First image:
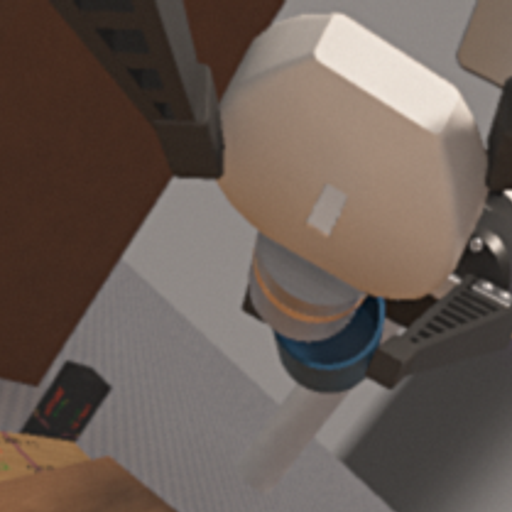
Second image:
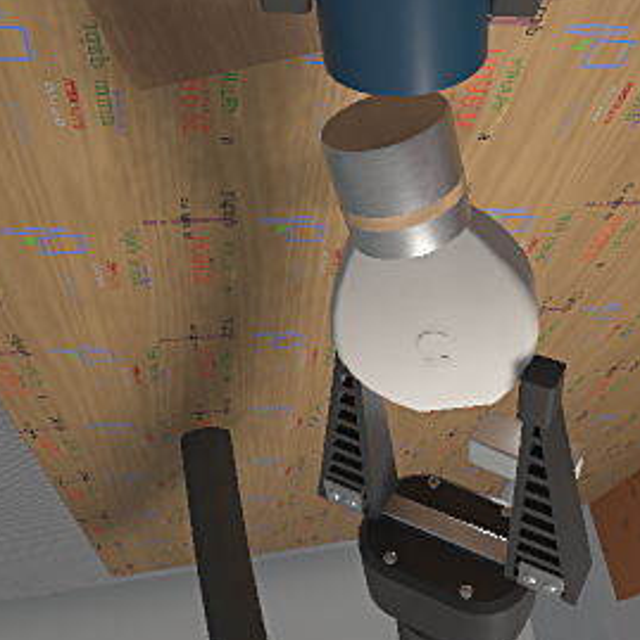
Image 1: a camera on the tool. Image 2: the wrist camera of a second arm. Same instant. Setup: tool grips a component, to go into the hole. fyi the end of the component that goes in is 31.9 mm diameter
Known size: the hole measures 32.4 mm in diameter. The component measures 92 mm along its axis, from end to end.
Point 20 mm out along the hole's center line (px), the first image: x=326, y=285
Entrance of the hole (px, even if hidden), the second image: x=405, y=53
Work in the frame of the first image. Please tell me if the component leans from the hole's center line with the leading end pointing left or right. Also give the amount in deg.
Left, 12°
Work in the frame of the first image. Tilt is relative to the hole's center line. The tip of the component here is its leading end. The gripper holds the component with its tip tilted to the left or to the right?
The tip is tilted to the left.
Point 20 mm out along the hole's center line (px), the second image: x=410, y=137
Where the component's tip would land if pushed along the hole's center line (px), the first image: x=306, y=308
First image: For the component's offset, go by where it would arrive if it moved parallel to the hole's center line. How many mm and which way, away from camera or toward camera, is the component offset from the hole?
2 mm away from the camera.
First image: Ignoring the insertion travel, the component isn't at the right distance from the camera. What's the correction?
Bring it closer to the camera.
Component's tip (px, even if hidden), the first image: x=303, y=287
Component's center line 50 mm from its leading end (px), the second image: x=428, y=289
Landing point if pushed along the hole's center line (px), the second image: x=377, y=50
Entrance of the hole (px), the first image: x=327, y=312
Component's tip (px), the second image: x=383, y=118
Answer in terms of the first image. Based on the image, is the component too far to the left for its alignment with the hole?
Yes
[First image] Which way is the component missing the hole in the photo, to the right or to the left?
It's missing it to the left.
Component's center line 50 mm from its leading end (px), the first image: x=338, y=198
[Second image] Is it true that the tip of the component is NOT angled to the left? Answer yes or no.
no
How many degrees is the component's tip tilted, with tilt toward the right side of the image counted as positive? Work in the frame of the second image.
-10°
